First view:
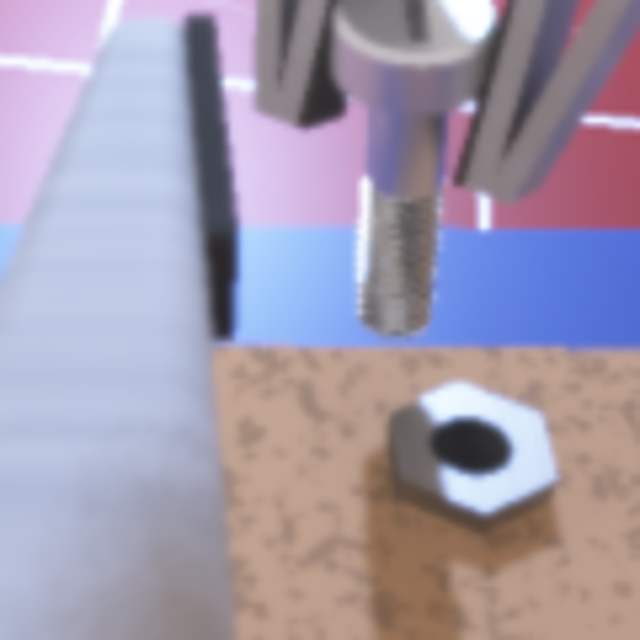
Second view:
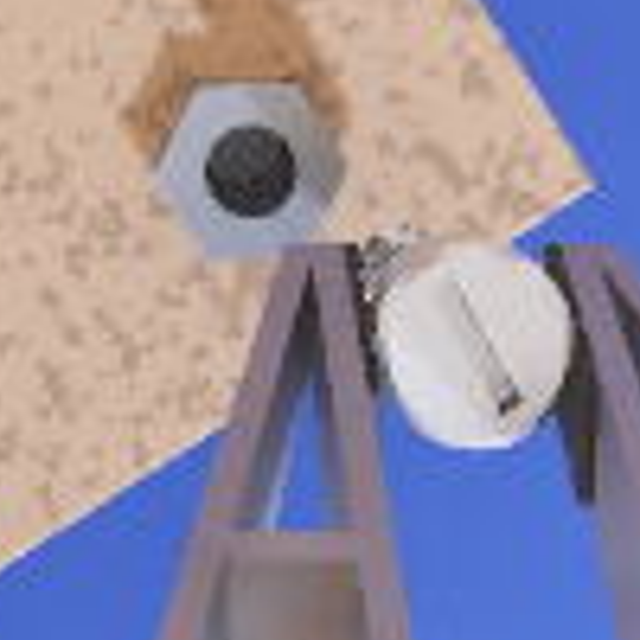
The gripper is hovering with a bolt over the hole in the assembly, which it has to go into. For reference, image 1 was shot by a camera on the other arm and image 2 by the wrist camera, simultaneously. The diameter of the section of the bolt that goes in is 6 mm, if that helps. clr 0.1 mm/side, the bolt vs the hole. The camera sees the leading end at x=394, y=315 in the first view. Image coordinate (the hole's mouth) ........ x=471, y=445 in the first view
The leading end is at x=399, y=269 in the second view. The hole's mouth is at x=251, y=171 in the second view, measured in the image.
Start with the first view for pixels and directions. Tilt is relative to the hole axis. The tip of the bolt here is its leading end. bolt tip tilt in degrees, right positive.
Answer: 3
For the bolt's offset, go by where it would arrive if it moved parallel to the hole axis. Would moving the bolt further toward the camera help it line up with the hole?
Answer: Yes
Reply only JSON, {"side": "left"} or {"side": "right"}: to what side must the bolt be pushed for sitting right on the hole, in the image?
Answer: {"side": "right"}
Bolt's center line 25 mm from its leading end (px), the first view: x=413, y=52
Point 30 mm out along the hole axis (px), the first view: x=529, y=128
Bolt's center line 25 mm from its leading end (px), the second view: x=465, y=335
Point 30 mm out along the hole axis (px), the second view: x=281, y=247
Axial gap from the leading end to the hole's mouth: 0.0041 m
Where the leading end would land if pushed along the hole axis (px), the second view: x=392, y=258
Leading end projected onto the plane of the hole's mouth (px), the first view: x=388, y=354
